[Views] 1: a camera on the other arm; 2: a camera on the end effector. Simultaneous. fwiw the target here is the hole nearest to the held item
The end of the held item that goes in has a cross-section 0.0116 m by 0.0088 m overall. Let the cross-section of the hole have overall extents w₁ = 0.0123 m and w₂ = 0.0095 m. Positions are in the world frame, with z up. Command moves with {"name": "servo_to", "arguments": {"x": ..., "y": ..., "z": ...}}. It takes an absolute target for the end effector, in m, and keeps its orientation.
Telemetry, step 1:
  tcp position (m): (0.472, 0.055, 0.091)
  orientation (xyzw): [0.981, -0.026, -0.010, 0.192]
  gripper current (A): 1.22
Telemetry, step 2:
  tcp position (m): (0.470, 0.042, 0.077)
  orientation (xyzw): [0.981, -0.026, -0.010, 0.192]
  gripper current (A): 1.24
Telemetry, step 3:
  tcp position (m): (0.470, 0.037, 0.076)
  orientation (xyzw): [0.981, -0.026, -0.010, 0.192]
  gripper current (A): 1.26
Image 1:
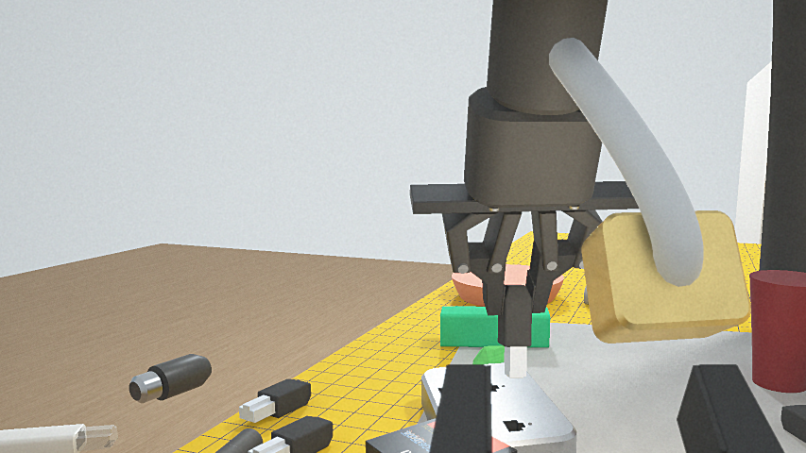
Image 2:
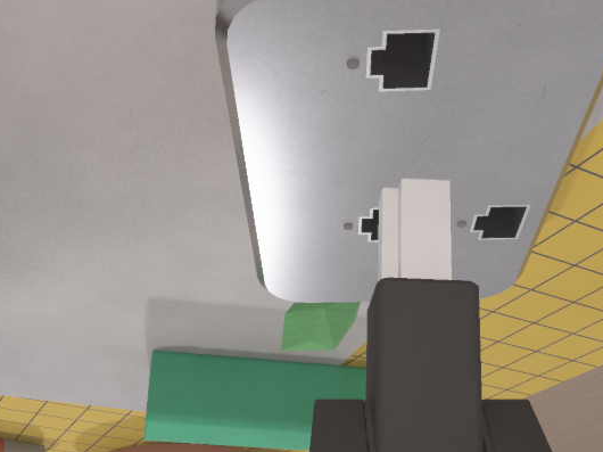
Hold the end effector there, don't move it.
{"name": "servo_to", "arguments": {"x": 0.470, "y": 0.037, "z": 0.076}}

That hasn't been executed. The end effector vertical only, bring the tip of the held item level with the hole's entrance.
{"name": "servo_to", "arguments": {"x": 0.470, "y": 0.037, "z": 0.051}}

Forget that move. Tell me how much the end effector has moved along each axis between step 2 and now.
(0.000, -0.005, -0.001)

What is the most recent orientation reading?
[0.981, -0.026, -0.010, 0.192]
